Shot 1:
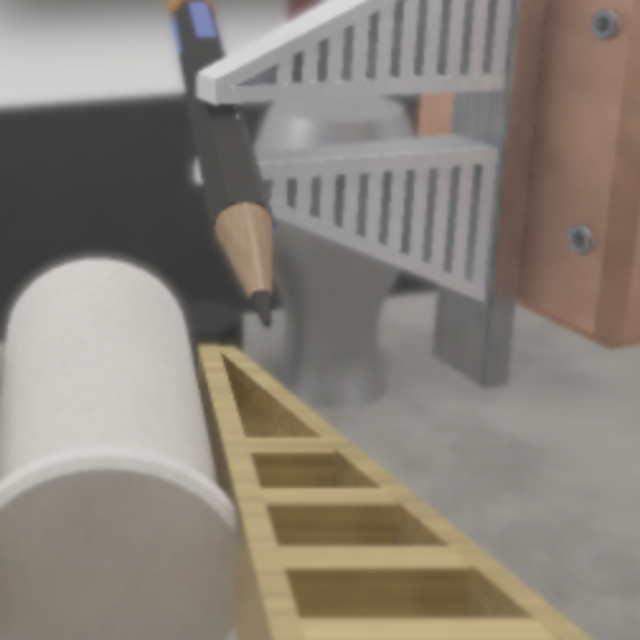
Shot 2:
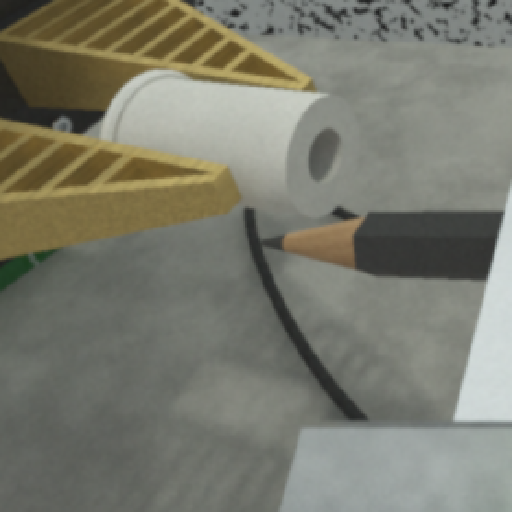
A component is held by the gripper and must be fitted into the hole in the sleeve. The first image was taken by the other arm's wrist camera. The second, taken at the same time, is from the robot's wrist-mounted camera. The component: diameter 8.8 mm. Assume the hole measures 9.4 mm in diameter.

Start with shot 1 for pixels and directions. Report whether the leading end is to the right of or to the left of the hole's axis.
right
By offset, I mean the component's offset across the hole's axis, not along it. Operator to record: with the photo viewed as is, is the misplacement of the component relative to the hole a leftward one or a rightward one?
Rightward
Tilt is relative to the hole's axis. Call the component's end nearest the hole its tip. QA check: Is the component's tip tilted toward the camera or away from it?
The tip is tilted 11° away from the camera.
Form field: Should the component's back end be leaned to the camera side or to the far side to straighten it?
The back end should be leaned 11° to the far side.
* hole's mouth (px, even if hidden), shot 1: (96, 339)
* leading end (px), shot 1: (267, 325)
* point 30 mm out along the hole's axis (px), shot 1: (92, 229)
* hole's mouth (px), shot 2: (325, 156)
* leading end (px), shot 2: (263, 242)
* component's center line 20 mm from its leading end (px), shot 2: (374, 244)
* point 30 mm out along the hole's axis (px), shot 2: (490, 177)
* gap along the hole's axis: 2.1 mm
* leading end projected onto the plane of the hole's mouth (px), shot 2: (251, 240)
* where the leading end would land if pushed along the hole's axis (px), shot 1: (270, 334)
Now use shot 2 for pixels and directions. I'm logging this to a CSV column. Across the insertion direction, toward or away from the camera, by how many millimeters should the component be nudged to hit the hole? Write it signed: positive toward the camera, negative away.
-13.8
